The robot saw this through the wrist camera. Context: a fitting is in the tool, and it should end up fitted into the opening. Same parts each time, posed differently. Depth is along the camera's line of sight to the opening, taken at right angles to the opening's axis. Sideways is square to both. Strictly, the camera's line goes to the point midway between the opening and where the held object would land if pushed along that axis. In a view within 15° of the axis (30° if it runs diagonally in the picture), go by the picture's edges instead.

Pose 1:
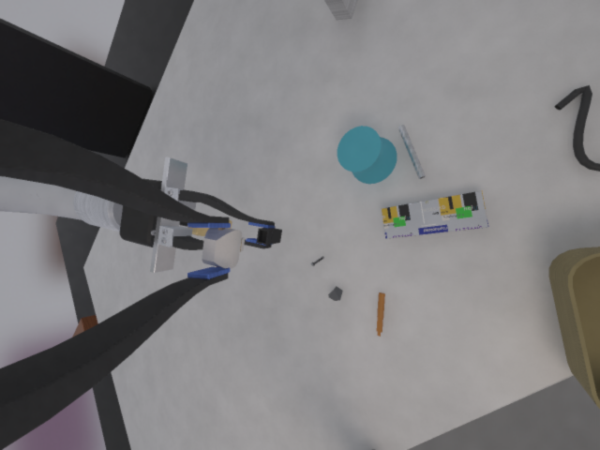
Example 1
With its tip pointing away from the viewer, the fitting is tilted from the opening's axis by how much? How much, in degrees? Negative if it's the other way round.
-1
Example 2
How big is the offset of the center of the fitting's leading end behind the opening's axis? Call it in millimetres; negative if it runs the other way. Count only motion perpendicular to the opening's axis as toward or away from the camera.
3.8
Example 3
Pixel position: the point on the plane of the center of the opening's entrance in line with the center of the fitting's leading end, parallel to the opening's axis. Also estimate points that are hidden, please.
(258, 241)

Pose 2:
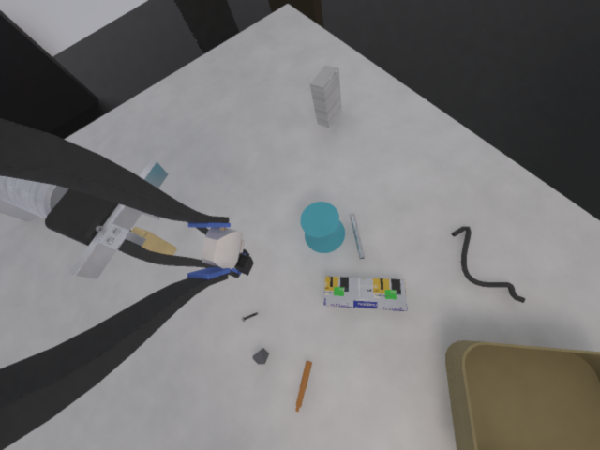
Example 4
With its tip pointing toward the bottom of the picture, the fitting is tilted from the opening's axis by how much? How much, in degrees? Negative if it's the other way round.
-17
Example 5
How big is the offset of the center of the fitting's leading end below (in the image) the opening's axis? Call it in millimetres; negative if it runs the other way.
-5.8
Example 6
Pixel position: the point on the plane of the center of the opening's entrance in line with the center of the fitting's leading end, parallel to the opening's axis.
(244, 253)

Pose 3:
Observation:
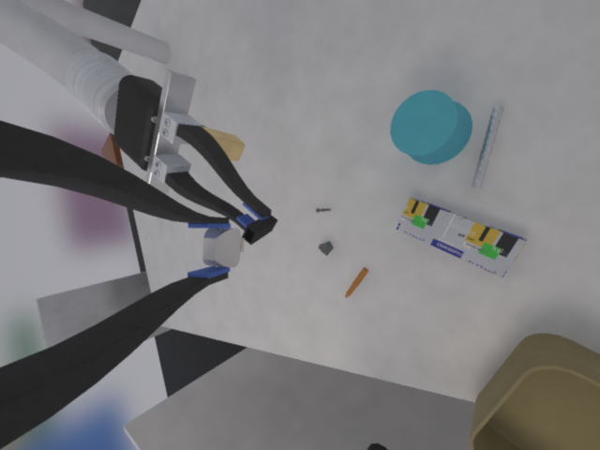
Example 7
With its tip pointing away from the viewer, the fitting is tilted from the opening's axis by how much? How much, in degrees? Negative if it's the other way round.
17
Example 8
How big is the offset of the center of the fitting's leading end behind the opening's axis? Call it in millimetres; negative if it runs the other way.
1.5
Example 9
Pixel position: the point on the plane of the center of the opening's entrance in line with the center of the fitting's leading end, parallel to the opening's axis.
(249, 238)

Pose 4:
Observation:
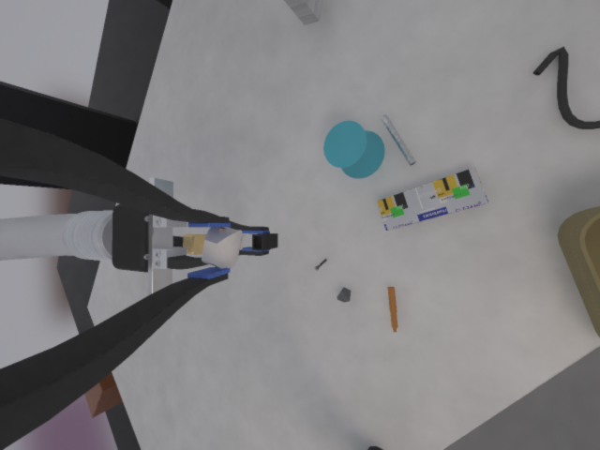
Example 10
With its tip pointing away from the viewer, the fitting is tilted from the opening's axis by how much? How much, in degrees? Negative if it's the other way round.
-1
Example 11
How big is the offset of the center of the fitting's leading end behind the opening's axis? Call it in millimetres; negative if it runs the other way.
3.0
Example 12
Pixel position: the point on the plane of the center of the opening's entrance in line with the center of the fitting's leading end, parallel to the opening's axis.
(253, 239)

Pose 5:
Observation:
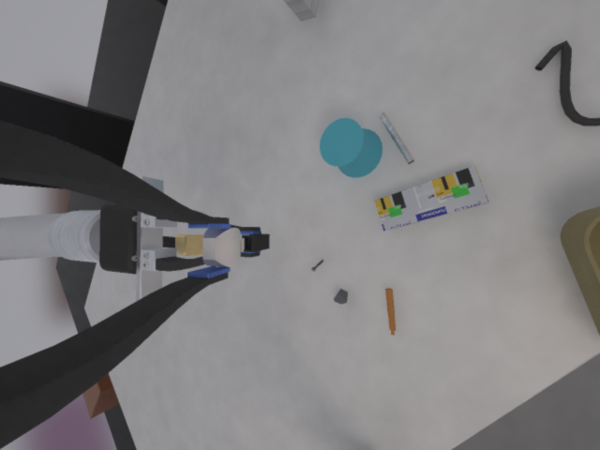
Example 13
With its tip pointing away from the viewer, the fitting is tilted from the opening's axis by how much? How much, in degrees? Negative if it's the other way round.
0
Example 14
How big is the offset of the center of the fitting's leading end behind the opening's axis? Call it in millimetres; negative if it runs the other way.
0.0
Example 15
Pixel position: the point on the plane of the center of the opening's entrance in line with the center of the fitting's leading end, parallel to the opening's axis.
(247, 243)

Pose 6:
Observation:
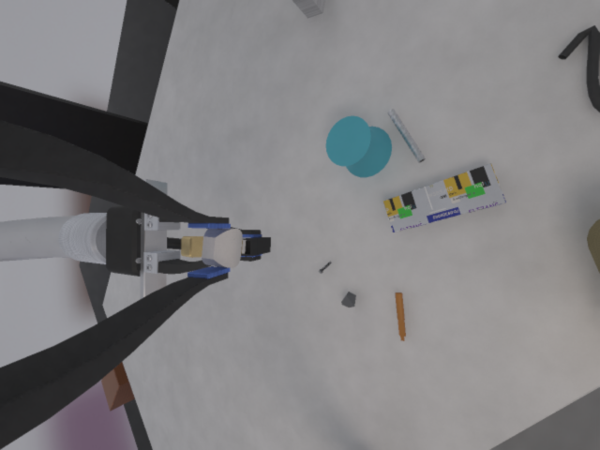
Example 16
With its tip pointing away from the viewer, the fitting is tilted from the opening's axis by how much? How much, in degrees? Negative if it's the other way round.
1
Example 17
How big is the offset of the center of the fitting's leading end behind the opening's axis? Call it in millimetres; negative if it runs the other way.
-0.2
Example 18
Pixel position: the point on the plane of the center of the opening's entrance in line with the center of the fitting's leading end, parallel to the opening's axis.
(246, 245)

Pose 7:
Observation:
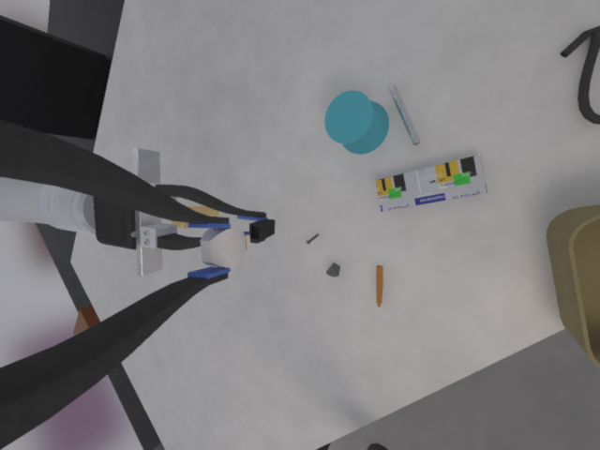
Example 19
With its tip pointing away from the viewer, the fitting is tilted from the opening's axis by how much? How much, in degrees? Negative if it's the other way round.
-14
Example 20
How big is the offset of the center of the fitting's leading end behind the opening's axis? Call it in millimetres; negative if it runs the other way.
2.1
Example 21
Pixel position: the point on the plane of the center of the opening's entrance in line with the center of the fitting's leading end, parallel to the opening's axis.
(254, 237)

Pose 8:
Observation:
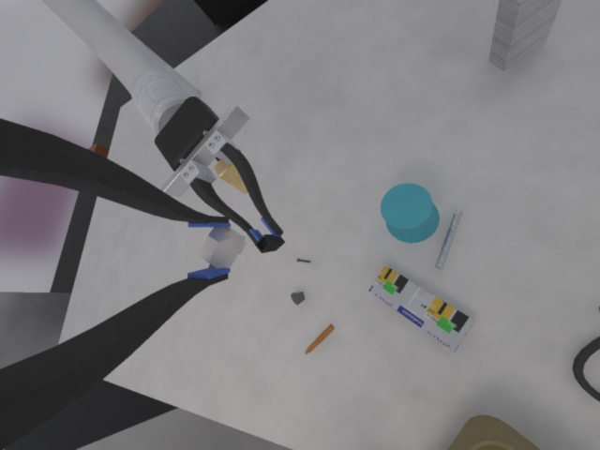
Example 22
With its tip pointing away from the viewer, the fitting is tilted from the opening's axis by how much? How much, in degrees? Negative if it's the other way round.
0
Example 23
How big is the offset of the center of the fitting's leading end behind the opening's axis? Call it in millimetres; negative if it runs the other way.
2.1
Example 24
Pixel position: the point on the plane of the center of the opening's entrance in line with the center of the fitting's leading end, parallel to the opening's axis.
(260, 243)
